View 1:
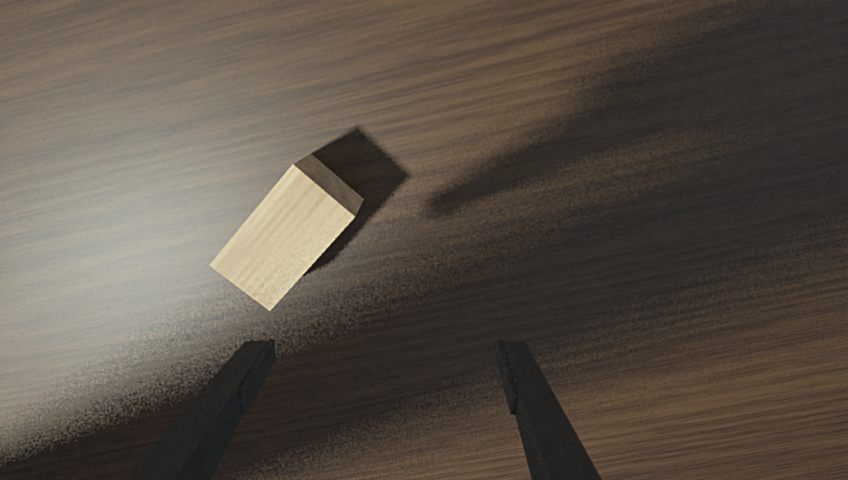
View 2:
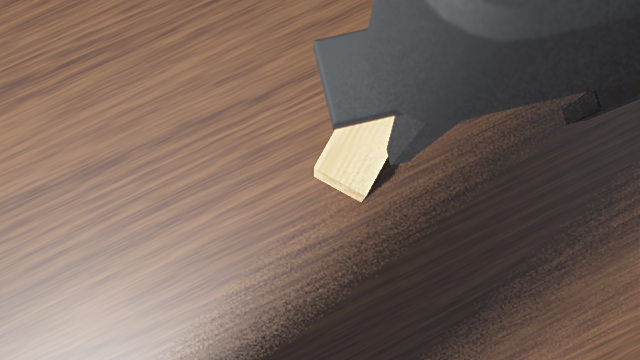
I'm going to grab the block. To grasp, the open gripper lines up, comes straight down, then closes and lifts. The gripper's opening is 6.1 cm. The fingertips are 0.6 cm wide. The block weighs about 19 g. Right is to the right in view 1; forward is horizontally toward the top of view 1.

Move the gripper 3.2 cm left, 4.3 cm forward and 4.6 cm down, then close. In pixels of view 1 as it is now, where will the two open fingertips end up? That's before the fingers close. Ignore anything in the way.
[209, 167] and [388, 167]

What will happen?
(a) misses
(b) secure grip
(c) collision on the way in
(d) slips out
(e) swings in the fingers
d
